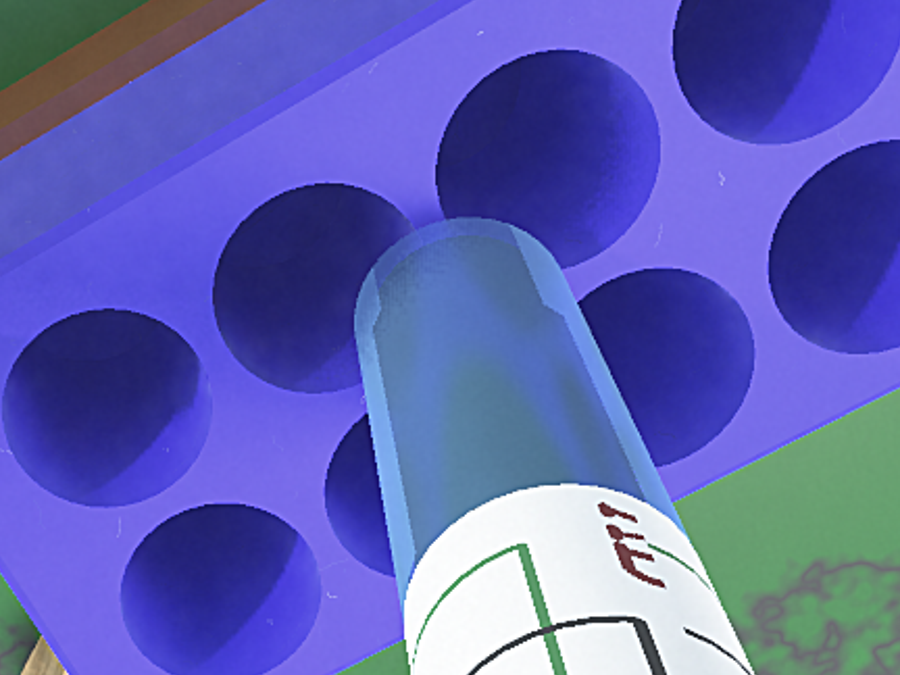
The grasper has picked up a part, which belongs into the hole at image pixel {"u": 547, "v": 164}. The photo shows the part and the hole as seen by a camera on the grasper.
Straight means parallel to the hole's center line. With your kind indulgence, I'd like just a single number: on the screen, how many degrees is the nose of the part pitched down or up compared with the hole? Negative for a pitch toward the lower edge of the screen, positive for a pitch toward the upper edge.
+6°

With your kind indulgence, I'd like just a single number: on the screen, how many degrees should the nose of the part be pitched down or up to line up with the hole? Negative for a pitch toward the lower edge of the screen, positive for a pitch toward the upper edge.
-6°

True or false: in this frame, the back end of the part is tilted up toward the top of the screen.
False

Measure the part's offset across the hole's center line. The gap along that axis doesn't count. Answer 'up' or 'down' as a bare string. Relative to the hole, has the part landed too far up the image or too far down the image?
down

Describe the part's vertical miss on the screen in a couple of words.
Too far down

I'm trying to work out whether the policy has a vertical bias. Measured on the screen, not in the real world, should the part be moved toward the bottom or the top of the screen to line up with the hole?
Top

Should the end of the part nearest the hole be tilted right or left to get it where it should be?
left

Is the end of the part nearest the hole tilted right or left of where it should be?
right

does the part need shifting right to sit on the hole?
yes

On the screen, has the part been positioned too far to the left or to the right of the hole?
It has been positioned too far to the left.

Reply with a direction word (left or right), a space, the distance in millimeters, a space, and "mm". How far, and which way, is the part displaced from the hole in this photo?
left 9.1 mm
